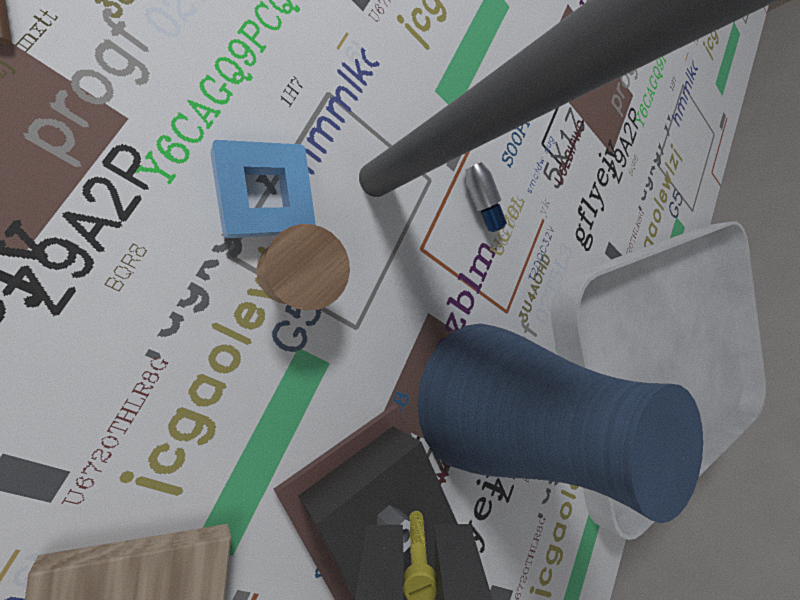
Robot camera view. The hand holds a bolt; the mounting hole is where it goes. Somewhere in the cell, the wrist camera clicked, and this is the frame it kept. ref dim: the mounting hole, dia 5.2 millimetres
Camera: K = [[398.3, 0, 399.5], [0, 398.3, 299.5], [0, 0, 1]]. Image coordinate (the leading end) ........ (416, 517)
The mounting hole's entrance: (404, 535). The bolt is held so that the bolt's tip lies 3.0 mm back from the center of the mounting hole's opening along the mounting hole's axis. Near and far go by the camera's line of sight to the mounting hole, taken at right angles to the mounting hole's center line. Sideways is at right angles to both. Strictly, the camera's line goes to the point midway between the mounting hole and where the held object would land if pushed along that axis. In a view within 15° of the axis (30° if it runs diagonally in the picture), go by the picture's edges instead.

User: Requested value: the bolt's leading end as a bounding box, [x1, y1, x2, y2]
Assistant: [409, 510, 422, 524]
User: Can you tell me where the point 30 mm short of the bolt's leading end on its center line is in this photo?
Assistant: (419, 573)
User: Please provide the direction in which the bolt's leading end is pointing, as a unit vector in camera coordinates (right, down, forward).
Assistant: [0.01, 0.00, 1.00]
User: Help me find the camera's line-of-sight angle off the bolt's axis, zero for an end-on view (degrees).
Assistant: 29°
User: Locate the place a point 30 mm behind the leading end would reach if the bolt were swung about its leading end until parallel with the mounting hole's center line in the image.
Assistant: (469, 563)
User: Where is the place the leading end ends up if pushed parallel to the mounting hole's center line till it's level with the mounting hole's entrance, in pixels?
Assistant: (411, 513)
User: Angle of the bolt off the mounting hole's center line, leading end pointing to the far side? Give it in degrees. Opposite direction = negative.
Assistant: +21
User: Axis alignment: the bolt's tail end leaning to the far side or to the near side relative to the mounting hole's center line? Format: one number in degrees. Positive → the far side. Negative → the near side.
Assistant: -21
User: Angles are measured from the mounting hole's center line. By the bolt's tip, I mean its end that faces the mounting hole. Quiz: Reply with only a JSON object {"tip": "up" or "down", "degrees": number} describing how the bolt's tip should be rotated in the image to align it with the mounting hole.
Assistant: {"tip": "down", "degrees": 22}
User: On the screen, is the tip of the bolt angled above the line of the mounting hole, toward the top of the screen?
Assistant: Yes
